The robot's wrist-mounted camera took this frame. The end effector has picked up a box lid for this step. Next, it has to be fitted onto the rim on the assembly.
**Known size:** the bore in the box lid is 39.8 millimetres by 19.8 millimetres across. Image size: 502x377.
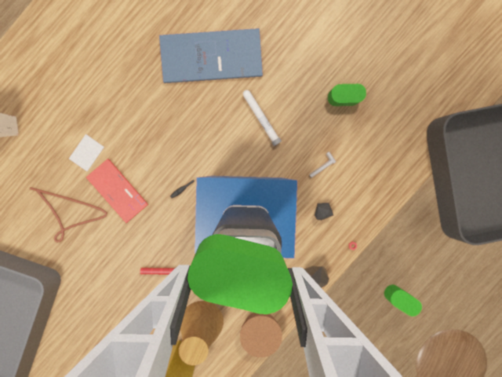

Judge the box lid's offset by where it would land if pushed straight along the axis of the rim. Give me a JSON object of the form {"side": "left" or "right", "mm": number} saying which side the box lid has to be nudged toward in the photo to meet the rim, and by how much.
{"side": "right", "mm": 3}

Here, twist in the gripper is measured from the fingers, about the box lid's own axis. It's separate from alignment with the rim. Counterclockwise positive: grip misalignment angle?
-13°

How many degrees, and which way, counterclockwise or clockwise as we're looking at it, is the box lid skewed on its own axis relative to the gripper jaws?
13 degrees clockwise

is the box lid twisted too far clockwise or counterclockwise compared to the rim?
clockwise

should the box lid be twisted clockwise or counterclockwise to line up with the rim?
counterclockwise

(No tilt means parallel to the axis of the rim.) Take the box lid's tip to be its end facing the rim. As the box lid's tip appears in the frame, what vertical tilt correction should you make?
Tip tilted down

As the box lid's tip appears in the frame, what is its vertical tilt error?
Tip tilted up

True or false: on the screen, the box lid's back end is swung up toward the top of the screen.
False
